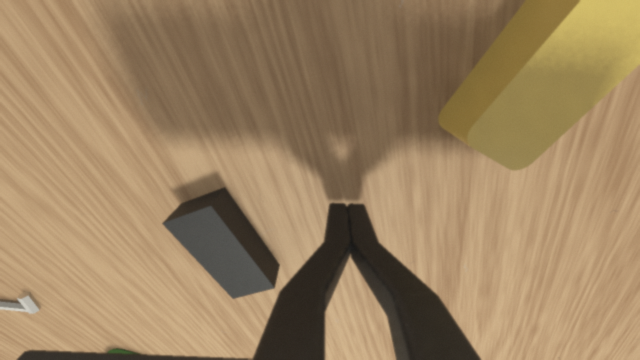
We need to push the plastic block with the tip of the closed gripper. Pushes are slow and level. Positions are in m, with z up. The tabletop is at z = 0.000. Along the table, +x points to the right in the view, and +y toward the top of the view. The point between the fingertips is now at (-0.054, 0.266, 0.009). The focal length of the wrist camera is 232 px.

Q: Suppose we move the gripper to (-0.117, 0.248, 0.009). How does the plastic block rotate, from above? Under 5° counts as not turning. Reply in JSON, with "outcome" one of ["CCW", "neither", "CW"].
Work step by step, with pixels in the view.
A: The push goes from (346, 212) to (212, 239).
In the view, it goes mostly left.
The center of mass is at (229, 247).
The push's line passes above the center of mass.
Pushing left, above the center of mass, turns it counterclockwise.
Answer: {"outcome": "CCW"}
